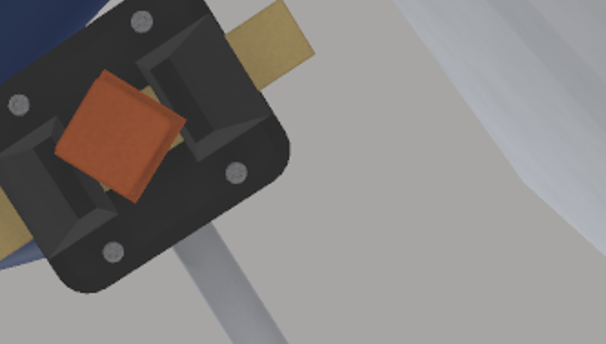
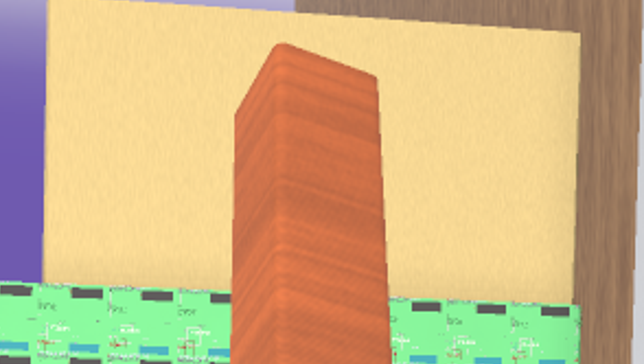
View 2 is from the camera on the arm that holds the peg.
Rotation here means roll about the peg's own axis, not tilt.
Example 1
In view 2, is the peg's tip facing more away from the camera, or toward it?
Away

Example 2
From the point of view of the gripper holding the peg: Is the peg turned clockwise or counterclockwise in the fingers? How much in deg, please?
Clockwise, 25.8°

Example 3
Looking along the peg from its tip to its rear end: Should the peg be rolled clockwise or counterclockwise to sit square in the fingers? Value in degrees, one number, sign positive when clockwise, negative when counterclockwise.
25.8

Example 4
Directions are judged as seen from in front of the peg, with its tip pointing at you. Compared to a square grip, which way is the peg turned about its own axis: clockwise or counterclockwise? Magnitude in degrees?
Counterclockwise, 25.8°
